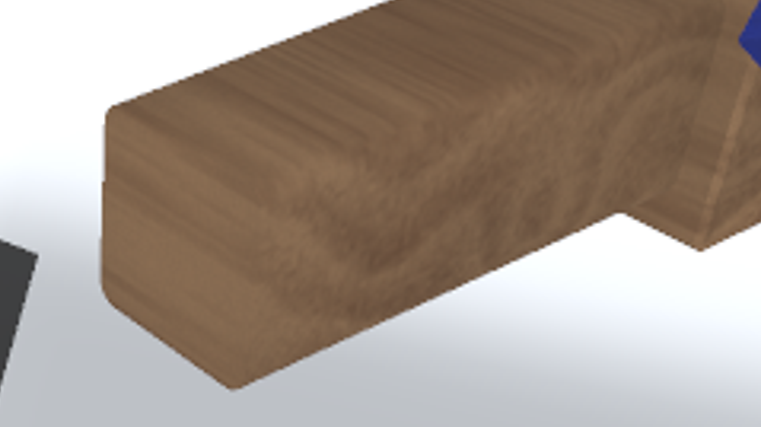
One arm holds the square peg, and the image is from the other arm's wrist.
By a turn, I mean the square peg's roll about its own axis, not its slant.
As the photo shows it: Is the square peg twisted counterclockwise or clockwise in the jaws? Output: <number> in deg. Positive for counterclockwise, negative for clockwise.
-26.5
